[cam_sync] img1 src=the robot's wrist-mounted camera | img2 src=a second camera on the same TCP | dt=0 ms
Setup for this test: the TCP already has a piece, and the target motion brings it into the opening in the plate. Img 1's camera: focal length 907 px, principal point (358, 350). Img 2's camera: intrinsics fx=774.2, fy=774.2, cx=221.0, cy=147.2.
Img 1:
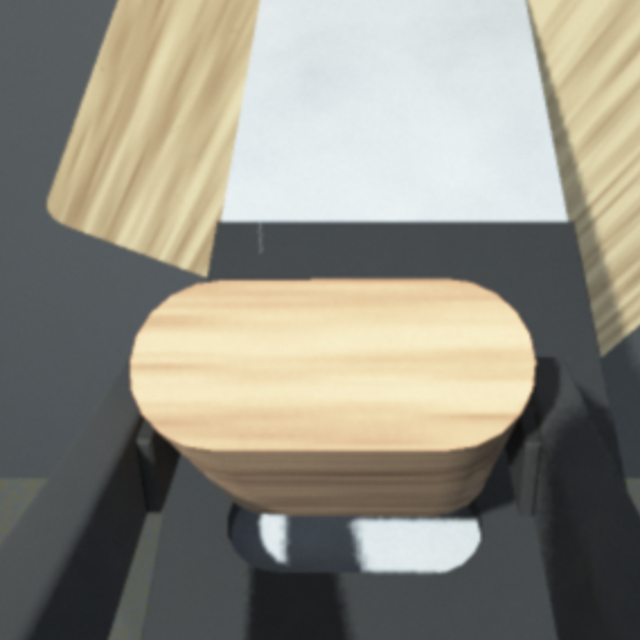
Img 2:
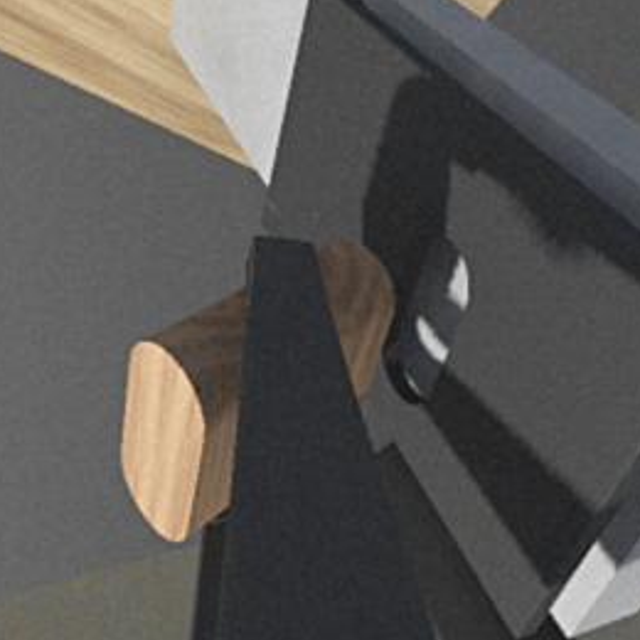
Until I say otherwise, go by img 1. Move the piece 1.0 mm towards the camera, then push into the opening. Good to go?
No. Tilt the piece's back end 2 deg right and 22 deg away from the camera, pivoting on its leading end. Then make that move, and push it straight in.

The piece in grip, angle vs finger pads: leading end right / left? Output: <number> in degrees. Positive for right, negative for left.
1
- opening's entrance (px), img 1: (354, 520)
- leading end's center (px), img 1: (352, 454)
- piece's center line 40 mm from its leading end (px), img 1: (330, 362)
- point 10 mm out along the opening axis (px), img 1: (352, 483)
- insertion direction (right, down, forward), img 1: [0.02, 0.65, 0.76]
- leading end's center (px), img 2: (342, 328)
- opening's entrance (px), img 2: (420, 320)
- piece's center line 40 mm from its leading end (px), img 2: (159, 445)
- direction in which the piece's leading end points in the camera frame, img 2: [0.74, -0.27, 0.61]
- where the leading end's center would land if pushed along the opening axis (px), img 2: (417, 316)
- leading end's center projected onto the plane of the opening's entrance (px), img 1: (354, 514)

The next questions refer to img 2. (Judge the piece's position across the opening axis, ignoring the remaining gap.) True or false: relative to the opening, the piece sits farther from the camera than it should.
True

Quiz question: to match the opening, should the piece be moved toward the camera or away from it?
Toward it
